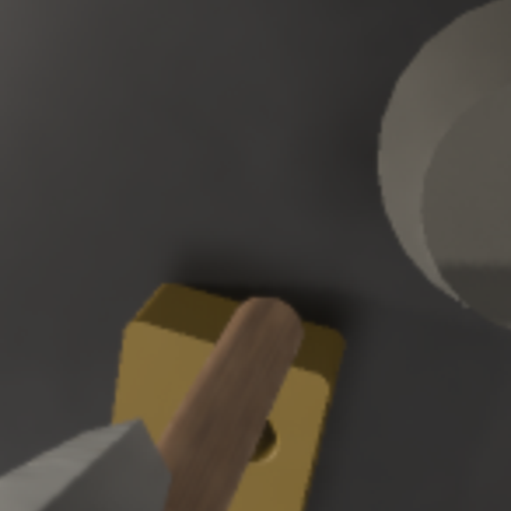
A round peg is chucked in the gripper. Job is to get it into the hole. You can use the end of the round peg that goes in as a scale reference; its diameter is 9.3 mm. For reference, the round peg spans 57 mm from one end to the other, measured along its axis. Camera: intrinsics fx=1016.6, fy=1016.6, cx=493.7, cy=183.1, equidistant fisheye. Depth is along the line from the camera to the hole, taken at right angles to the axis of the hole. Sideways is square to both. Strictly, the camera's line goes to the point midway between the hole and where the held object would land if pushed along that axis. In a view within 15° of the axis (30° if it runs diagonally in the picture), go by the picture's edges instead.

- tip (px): (267, 329)
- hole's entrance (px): (246, 437)
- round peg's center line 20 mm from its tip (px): (227, 407)
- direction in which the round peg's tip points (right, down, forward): [0.03, -0.30, 0.95]
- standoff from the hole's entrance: 19.1 mm
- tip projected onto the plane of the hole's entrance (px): (296, 275)

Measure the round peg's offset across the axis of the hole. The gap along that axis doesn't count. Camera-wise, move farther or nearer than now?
Farther

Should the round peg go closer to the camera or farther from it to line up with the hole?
Farther
